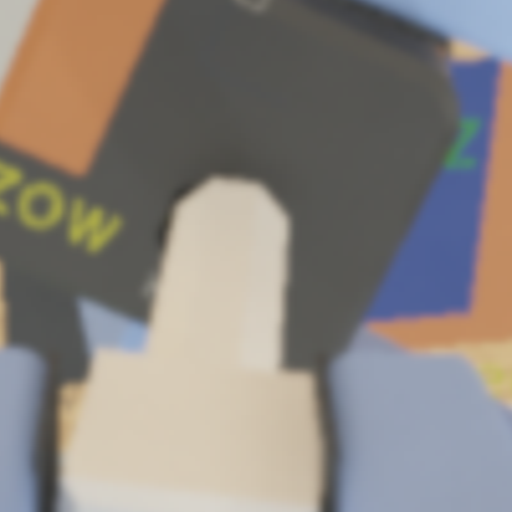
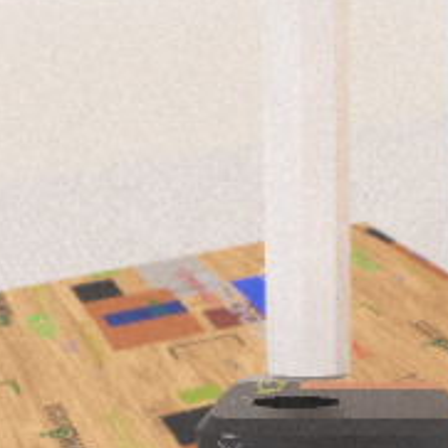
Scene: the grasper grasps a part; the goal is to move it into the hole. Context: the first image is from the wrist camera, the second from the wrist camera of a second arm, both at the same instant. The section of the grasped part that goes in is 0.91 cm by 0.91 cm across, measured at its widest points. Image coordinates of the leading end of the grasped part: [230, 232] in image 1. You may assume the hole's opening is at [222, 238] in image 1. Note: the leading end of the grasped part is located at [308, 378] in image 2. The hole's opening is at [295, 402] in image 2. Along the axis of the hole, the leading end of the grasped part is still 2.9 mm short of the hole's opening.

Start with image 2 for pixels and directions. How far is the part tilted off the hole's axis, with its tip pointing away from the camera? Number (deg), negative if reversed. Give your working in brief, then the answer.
Tip at [308, 378]
30 mm back along its center line: [306, 110]
If it were straight, that would be at [306, 109]
The difference has a component of 1.2 px further from the camera
At about 1.12 px/mm, that's 1.2 / 1.12 = 1.1 mm
Its back end leans asin(1.1 / 30) = 2° that way, so its tip points nearer to the camera
Answer: -2
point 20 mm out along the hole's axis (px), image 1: [219, 317]
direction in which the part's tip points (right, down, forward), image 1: [0.06, -0.38, 0.92]
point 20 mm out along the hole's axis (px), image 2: [294, 228]
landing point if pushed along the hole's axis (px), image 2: [308, 402]
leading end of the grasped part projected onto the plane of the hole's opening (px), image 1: [230, 222]
